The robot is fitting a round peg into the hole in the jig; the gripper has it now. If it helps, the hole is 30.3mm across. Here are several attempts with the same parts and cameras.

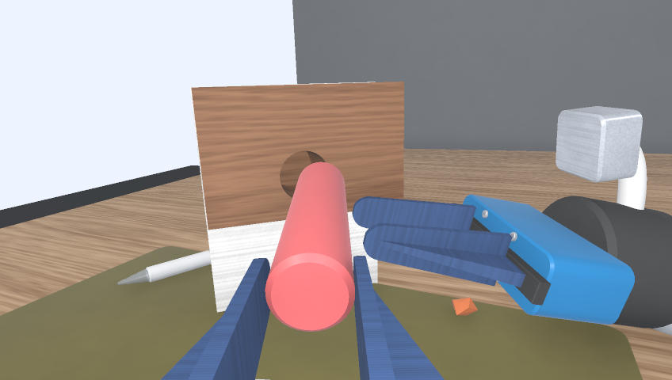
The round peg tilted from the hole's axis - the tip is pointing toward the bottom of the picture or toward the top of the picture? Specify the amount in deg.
up, 5°
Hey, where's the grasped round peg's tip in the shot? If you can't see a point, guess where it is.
(321, 183)
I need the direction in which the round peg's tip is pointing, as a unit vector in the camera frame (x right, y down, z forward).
[0.00, -0.31, 0.95]
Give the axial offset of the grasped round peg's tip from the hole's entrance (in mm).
12.3 mm

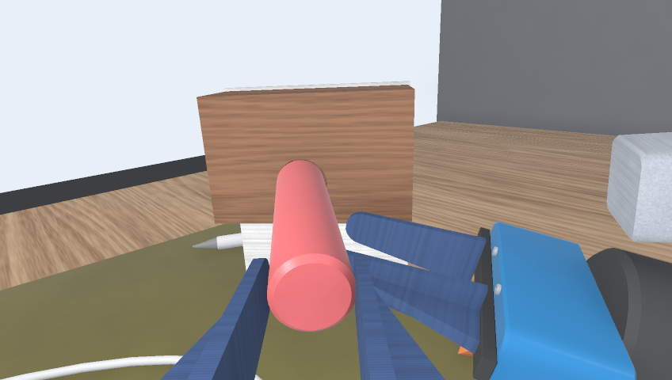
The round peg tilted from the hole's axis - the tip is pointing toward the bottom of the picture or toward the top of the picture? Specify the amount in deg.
0°
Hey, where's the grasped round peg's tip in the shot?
(300, 182)
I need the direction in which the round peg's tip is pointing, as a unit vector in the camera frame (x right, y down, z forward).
[-0.11, -0.32, 0.94]
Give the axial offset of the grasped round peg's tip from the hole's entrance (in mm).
10.5 mm
